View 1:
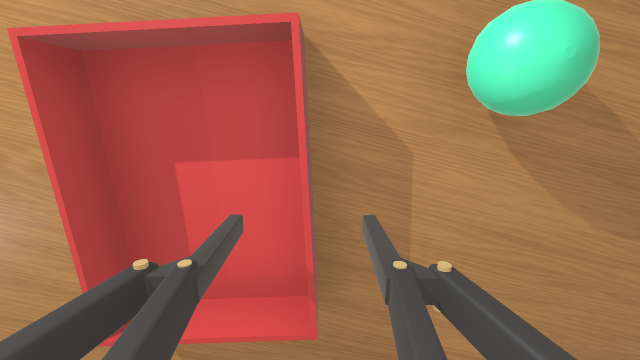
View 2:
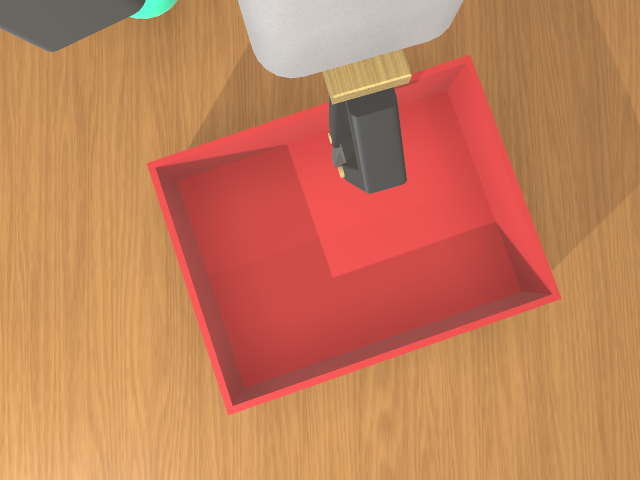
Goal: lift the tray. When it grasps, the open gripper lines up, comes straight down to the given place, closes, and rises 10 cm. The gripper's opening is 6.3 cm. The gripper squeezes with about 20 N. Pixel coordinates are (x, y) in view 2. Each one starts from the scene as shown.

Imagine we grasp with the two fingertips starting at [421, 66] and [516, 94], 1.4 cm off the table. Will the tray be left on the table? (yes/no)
yes

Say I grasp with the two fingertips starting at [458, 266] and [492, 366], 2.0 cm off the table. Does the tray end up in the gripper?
Yes

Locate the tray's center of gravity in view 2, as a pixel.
[348, 234]

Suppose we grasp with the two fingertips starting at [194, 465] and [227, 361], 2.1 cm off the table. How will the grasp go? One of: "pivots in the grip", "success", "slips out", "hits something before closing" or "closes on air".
hits something before closing

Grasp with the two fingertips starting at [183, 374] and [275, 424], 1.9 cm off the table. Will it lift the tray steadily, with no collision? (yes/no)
no

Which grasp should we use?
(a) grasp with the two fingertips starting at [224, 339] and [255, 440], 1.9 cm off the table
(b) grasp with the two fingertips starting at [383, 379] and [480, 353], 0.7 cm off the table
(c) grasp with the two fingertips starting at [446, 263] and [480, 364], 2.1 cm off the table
(c)

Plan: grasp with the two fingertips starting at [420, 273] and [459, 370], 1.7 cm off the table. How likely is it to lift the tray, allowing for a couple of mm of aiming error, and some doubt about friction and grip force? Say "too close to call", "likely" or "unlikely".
likely
